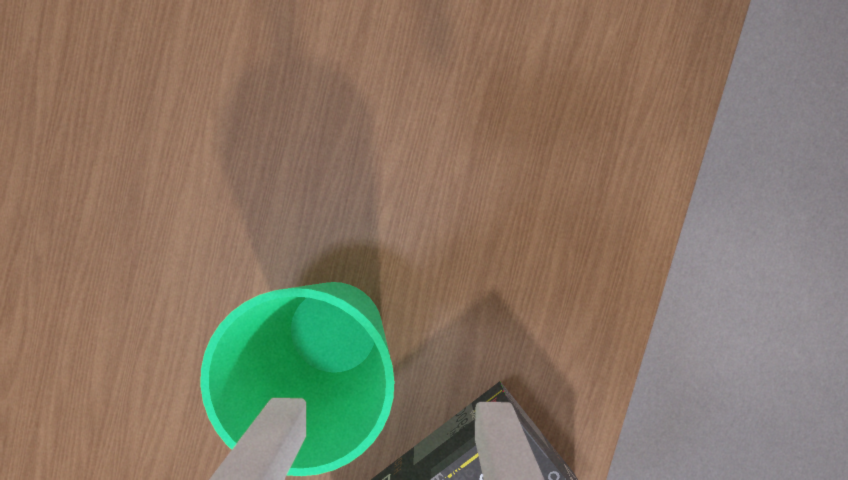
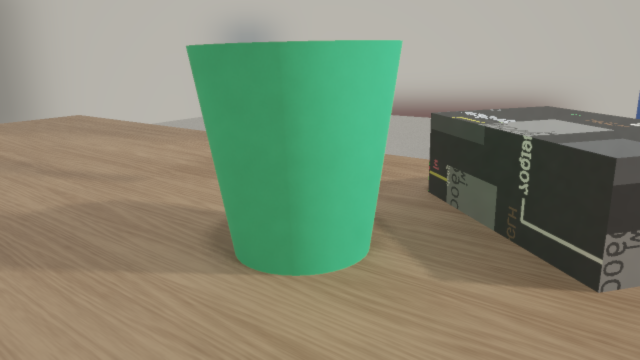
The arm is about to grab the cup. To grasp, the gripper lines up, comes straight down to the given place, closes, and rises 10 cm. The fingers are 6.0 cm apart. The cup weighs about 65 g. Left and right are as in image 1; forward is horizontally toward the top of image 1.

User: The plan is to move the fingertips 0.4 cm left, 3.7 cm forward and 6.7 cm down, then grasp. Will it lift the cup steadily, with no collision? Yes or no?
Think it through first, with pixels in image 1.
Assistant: Open fingertips: [329, 283] and [451, 285]
Their height above the table: 5.0 cm
Way in: a finger hits the cup at [293, 287].
Answer: No
